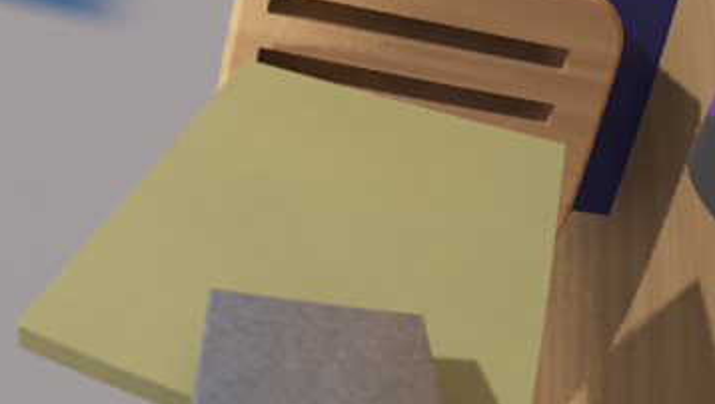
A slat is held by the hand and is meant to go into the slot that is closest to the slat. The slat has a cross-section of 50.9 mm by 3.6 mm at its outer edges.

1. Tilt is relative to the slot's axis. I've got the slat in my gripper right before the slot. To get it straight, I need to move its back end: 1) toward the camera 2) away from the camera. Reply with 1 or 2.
1
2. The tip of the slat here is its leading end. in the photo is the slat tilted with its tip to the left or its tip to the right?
right
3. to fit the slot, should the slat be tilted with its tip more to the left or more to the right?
left
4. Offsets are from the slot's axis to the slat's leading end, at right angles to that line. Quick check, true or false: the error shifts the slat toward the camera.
True
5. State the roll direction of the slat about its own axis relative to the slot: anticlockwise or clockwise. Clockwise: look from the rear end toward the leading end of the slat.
anticlockwise
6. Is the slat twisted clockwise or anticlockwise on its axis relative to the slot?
anticlockwise
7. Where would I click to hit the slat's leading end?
[400, 111]
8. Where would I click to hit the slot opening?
[408, 88]
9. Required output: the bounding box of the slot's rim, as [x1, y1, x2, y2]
[254, 46, 555, 126]
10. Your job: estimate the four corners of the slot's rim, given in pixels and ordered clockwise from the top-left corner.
[259, 46], [555, 104], [548, 126], [254, 70]
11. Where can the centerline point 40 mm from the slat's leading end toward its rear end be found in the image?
[326, 271]
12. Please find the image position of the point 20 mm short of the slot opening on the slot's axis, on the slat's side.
[423, 134]
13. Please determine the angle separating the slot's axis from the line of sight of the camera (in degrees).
20.6°
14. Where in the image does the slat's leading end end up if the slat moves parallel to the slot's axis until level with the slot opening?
[392, 84]
